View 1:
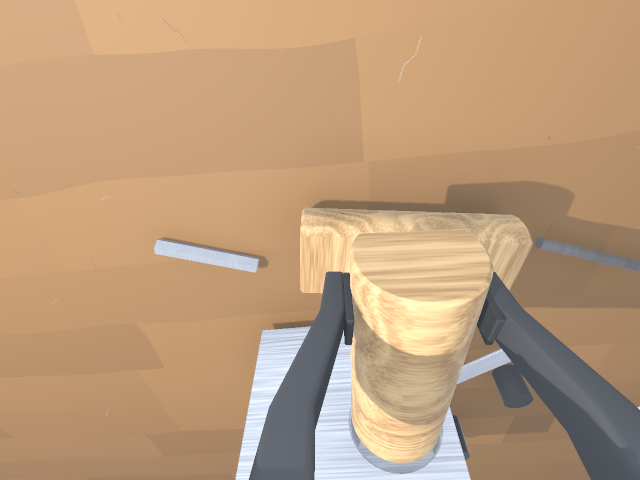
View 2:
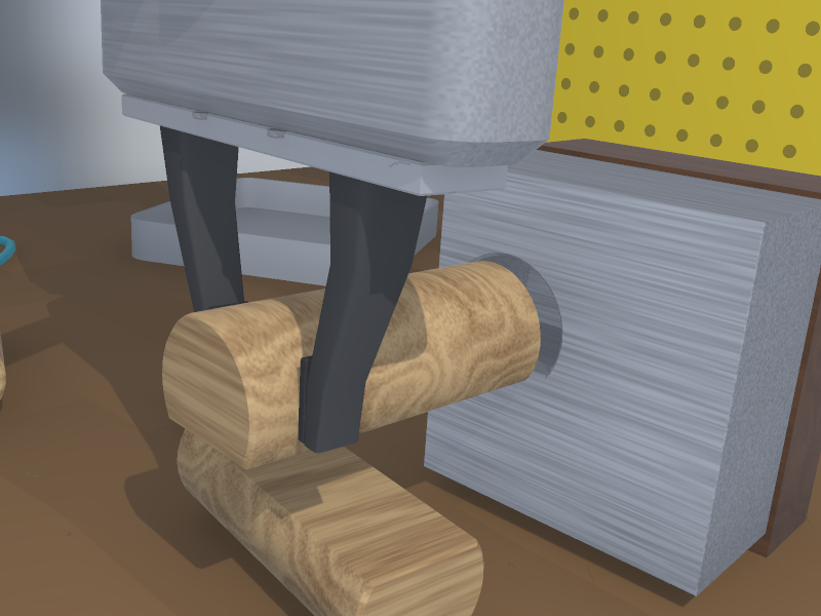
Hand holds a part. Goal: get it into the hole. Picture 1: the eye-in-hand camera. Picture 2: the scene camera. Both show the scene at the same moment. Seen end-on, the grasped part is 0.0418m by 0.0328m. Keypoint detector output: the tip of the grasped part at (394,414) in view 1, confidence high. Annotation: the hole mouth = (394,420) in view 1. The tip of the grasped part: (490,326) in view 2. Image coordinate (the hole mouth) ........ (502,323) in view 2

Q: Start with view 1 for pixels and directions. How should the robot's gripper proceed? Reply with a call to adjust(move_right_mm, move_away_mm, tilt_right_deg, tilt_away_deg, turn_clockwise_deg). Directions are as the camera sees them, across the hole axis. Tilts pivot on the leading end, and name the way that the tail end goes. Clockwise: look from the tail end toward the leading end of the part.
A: adjust(-0.3, -0.1, -5, 0, 1)
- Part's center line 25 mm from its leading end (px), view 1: (398,387)
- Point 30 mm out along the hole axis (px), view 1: (393,388)
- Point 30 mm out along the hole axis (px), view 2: (441,343)
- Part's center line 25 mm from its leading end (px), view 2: (433,341)
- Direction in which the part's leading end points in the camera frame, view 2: [0.73, -0.16, 0.67]
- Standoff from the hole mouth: 5.7 mm
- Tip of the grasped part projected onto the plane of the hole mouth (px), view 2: (501,323)
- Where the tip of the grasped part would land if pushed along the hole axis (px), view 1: (395,420)
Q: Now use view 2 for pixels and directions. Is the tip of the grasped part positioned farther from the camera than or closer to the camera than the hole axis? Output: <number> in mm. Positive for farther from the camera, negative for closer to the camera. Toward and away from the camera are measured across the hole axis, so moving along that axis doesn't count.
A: +0.3
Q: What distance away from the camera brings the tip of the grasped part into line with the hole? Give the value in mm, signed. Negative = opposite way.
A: -0.3
